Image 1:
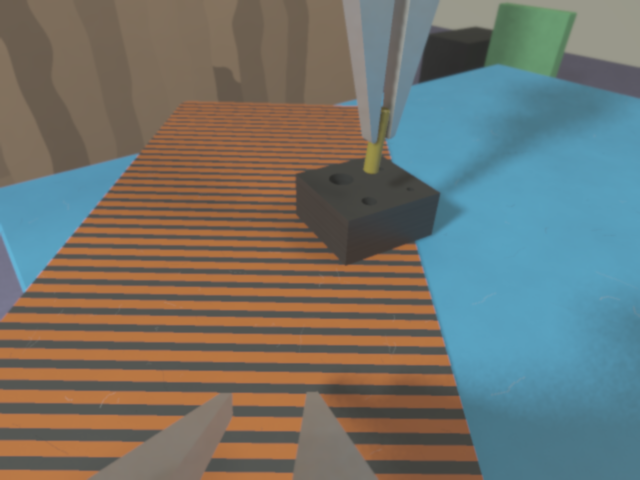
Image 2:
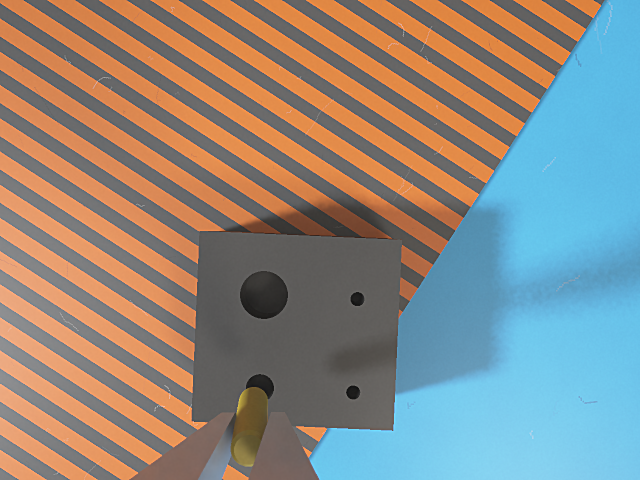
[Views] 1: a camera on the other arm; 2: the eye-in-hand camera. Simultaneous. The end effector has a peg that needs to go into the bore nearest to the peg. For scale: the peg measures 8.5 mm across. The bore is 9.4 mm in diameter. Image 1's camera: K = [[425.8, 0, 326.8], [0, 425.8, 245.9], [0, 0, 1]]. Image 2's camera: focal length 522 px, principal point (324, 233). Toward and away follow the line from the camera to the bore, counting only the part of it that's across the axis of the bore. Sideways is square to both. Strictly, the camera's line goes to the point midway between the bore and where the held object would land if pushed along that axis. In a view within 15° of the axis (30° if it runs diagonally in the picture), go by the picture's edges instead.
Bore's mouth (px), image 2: (259, 388)
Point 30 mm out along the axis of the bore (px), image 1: (374, 153)
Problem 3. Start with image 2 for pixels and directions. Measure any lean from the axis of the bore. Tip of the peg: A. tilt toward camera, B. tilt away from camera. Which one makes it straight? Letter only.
A
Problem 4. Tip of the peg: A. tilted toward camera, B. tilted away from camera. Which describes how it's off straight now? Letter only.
B
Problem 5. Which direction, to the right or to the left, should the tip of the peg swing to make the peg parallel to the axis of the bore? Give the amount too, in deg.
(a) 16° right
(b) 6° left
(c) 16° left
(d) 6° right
d
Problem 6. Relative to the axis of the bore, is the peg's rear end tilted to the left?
No
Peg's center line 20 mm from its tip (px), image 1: (376, 137)
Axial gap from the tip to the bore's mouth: 18.2 mm
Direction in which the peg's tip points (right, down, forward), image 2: [-0.11, 0.00, 0.99]
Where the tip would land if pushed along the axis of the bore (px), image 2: (261, 382)
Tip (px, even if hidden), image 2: (253, 400)
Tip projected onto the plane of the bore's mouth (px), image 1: (367, 199)
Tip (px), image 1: (370, 171)
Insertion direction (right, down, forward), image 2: [0.00, -0.01, 1.00]
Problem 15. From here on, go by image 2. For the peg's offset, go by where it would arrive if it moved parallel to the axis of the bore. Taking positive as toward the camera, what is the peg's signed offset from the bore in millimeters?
+1.9 mm
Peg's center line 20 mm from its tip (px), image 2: (251, 424)
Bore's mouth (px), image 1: (369, 201)
